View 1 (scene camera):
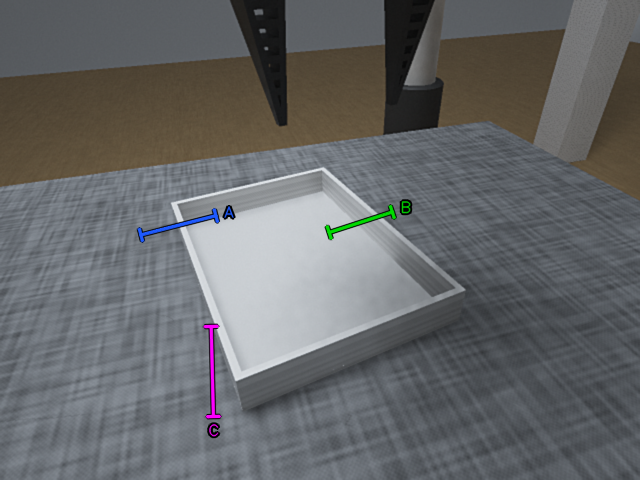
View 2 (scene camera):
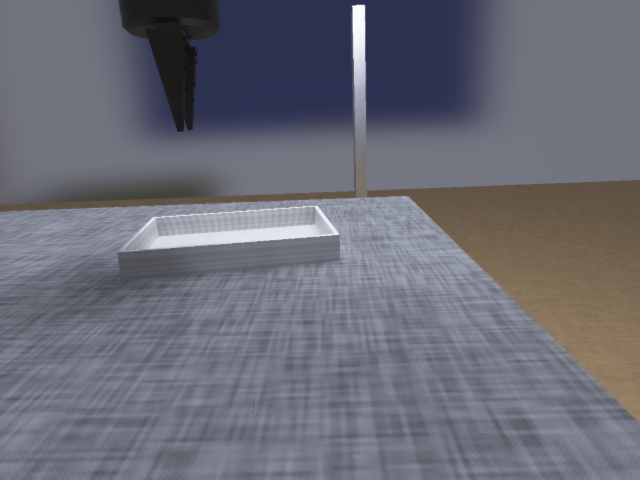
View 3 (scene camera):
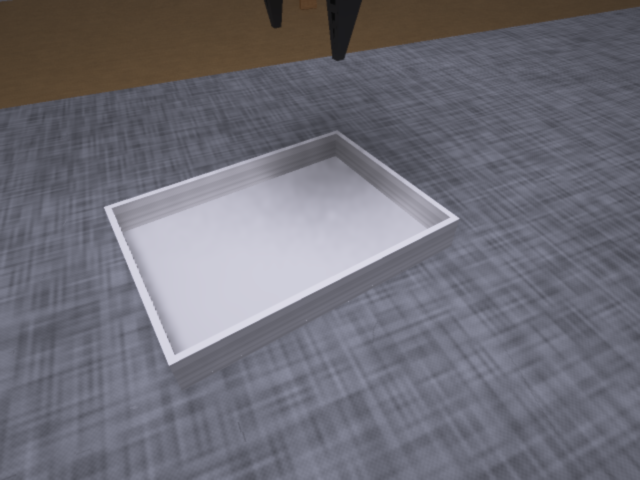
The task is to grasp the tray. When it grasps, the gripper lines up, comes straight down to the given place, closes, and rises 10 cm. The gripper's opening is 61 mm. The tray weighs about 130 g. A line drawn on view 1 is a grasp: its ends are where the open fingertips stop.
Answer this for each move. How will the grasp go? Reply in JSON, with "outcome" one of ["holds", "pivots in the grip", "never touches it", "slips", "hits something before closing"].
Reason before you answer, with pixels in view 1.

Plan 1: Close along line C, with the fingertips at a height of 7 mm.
Open fingertips: (211, 326) and (213, 416)
Way in: a finger hits the tray at (209, 304).
Answer: {"outcome": "hits something before closing"}
